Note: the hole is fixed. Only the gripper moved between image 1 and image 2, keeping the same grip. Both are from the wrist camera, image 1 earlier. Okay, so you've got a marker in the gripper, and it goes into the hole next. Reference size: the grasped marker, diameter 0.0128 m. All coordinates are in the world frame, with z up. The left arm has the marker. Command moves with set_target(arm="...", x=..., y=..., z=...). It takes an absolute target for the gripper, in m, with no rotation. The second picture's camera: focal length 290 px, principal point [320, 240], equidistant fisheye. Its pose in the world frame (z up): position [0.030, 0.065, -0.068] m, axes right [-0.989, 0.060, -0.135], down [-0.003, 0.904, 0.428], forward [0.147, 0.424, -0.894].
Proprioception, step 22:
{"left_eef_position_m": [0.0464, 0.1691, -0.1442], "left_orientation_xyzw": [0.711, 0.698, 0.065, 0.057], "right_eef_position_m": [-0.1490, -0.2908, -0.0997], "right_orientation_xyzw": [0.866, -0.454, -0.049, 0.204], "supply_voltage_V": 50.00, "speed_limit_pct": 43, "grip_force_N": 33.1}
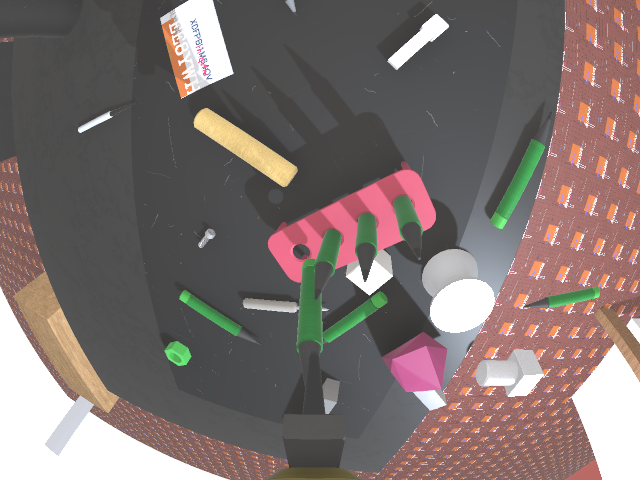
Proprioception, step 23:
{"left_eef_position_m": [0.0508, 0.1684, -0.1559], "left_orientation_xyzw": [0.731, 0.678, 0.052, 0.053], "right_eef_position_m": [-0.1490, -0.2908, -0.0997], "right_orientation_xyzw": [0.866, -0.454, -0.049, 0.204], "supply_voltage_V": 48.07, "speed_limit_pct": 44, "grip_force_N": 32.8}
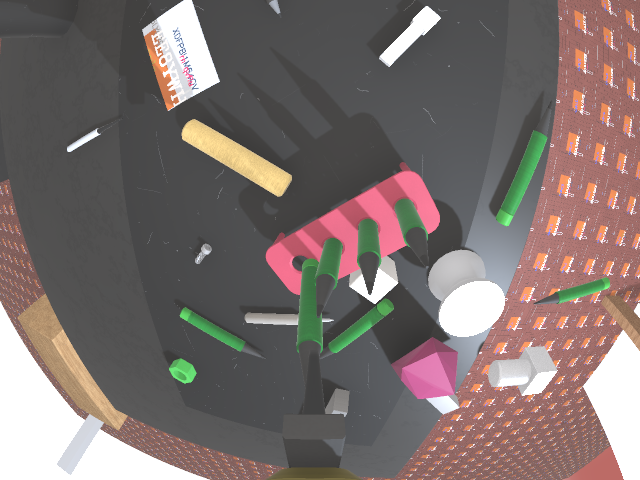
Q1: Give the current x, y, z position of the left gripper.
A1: [0.0508, 0.1684, -0.1559]

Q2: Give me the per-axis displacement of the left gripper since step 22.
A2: [0.0044, -0.0007, -0.0117]

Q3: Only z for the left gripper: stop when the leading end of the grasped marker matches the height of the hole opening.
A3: set_target(arm="left", x=0.0508, y=0.1684, z=-0.1580)

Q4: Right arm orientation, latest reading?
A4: [0.866, -0.454, -0.049, 0.204]

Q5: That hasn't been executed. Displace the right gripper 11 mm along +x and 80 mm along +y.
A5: set_target(arm="right", x=-0.1380, y=-0.2108, z=-0.0997)
